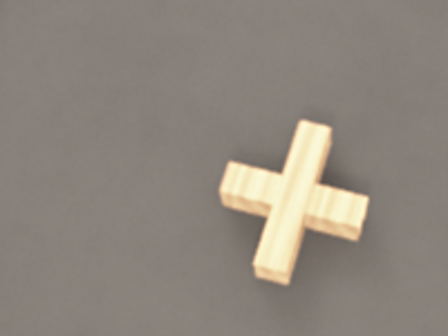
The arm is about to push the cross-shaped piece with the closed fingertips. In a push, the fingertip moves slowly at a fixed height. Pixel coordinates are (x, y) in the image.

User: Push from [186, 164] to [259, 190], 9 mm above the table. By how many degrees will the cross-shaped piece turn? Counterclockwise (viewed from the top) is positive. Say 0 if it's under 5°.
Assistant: 0
